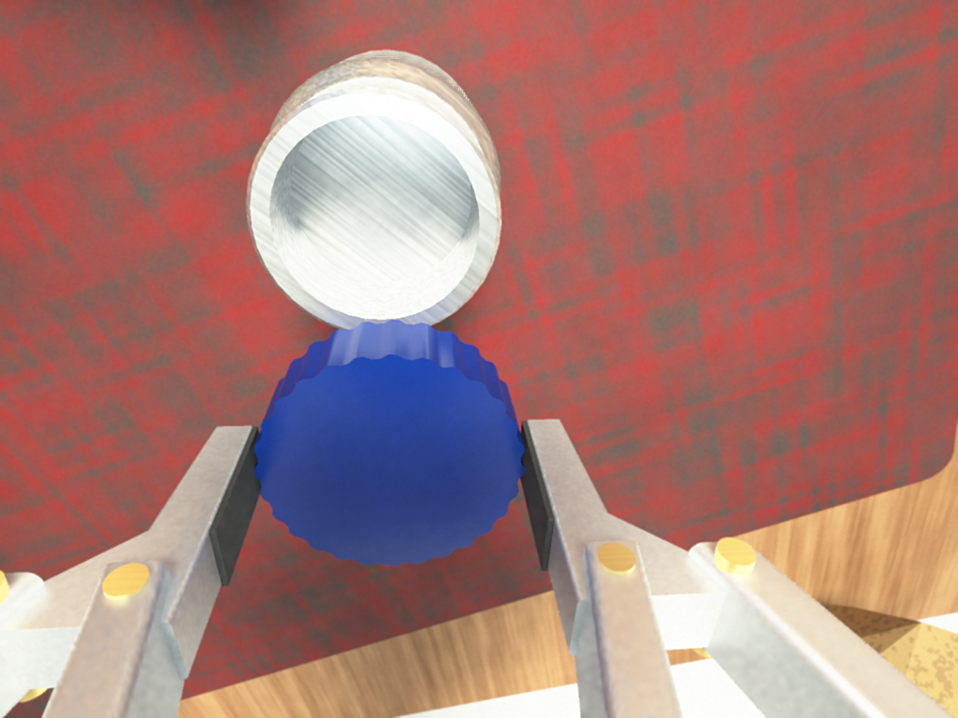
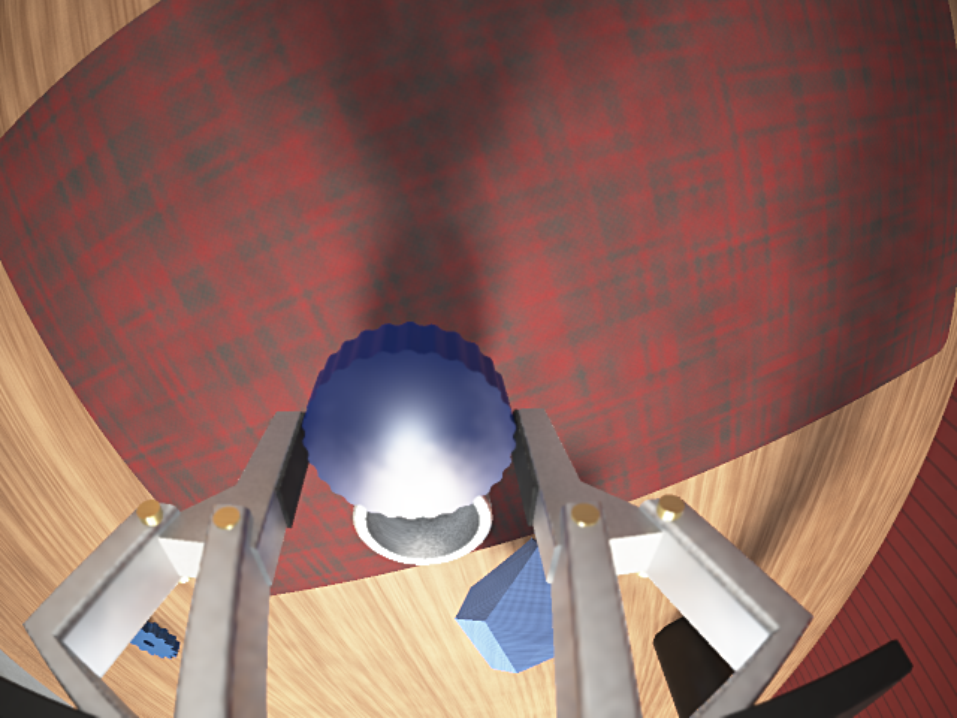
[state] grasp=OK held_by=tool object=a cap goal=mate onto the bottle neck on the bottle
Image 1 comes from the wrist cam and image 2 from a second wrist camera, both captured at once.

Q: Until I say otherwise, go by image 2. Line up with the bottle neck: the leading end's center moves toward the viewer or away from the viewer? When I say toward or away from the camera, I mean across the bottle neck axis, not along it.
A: away

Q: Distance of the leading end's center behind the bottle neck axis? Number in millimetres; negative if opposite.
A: -37

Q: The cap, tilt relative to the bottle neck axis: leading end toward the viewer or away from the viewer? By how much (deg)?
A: toward, 1 deg

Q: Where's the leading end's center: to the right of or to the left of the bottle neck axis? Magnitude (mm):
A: left, 3 mm

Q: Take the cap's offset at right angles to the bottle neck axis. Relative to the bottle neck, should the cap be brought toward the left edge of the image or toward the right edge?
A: It should be brought toward the right edge.

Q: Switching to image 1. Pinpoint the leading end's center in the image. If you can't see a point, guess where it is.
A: (395, 428)

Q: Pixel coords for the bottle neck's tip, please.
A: (376, 225)

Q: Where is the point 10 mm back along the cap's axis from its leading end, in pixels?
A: (393, 464)

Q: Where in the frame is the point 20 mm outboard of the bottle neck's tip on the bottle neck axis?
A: (366, 274)

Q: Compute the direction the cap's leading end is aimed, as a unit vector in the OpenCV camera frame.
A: [-0.09, -0.48, 0.87]

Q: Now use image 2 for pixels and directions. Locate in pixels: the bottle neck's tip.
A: (422, 524)

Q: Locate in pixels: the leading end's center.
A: (410, 411)

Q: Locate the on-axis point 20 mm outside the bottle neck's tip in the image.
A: (423, 584)

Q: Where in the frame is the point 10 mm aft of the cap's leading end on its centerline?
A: (408, 439)

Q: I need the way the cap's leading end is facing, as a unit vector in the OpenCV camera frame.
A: [-0.09, -0.48, 0.87]

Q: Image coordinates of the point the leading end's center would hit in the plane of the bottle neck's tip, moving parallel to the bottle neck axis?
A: (410, 410)

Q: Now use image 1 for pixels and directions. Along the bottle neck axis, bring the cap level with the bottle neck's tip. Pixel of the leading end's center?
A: (395, 427)
